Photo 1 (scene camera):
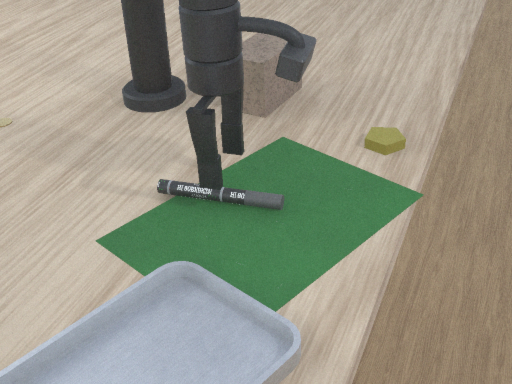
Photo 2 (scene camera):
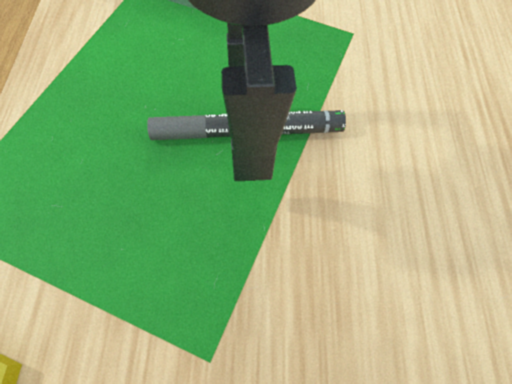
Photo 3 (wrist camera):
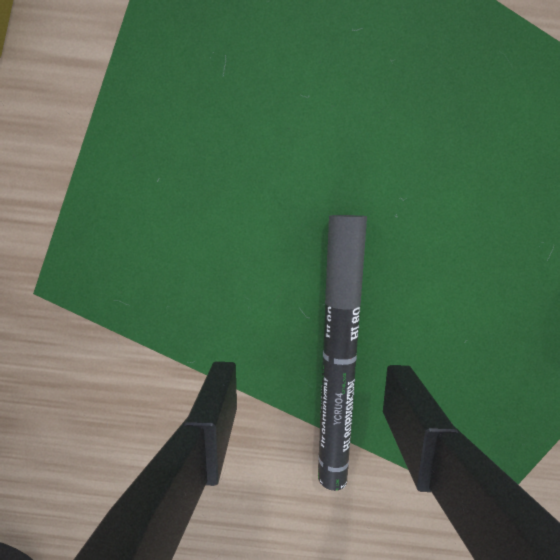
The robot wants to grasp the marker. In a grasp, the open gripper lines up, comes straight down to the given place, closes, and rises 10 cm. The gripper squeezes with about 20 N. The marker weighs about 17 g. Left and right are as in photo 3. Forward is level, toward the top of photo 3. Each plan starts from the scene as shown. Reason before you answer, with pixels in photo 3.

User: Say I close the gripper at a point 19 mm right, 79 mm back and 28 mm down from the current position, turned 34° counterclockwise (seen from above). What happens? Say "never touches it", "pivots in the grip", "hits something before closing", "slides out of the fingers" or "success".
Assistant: Open fingertips: (291, 505) and (385, 459)
Their height above the table: 3 mm
Way in: clear.
The fingers overlap it by 13 mm from their tips.
They meet a corner or a slope.
That's too steep for friction to hold.
Answer: slides out of the fingers

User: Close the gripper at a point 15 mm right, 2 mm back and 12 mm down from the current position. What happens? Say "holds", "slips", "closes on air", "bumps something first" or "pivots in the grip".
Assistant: Open fingertips: (272, 375) and (409, 378)
Their height above the table: 19 mm
Way in: clear.
Between the pads: nothing. They close 3 mm short of it.
Answer: closes on air

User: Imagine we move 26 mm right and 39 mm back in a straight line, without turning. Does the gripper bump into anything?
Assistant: Path of the gripper's tip: (310, 387) to (365, 465)
Height above the table: 31 mm to 31 mm
Nothing is in the way.
Answer: No

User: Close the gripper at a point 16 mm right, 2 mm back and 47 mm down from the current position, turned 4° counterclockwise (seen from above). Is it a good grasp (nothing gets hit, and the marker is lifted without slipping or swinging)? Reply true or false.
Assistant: Open fingertips: (278, 345) and (388, 339)
Their height above the table: -16 mm
Way in: a finger hits the table at (416, 333).
Answer: false

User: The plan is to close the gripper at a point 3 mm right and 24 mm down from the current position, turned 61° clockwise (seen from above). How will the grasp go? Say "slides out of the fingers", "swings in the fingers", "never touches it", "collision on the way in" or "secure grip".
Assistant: Open fingertips: (284, 308) and (341, 409)
Their height above the table: 7 mm
Way in: a finger hits the marker at (337, 441).
Answer: collision on the way in
